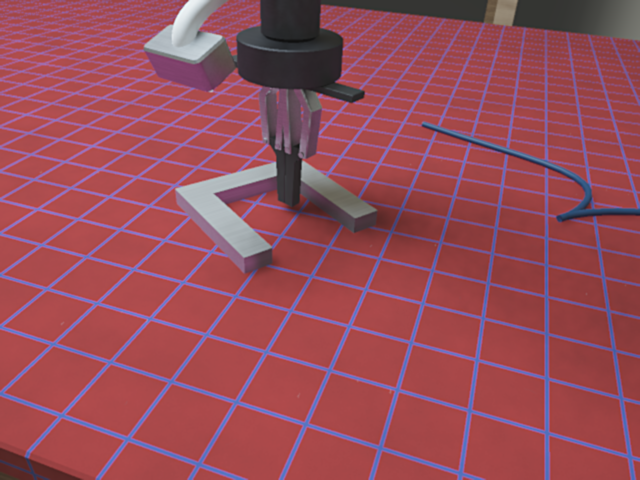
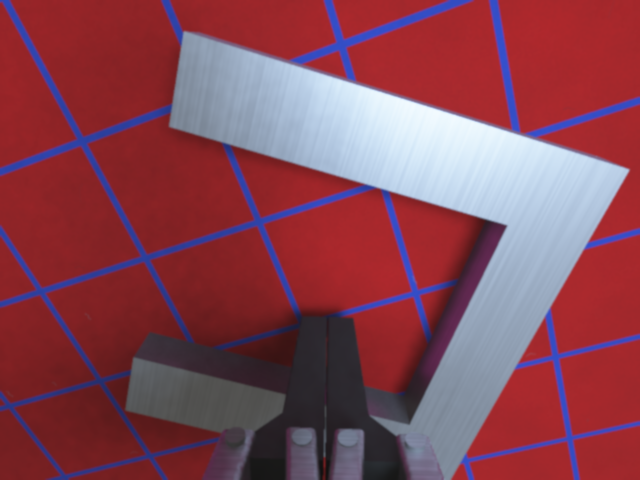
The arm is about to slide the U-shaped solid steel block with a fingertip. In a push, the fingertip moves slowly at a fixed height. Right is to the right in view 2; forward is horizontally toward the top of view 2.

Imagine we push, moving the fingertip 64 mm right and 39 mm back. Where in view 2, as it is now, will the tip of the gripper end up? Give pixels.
[499, 421]

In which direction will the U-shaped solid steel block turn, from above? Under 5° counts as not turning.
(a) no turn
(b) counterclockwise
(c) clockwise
b
